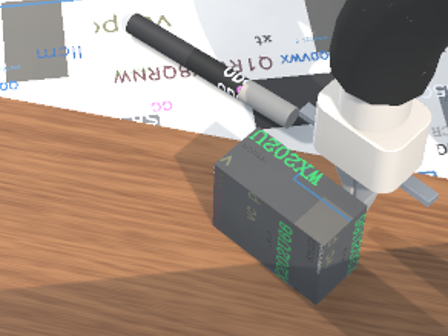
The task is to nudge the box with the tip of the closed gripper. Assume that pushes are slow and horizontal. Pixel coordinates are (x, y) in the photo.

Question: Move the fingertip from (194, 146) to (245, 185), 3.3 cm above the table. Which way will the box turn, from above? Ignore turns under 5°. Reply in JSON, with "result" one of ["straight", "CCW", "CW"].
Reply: {"result": "straight"}
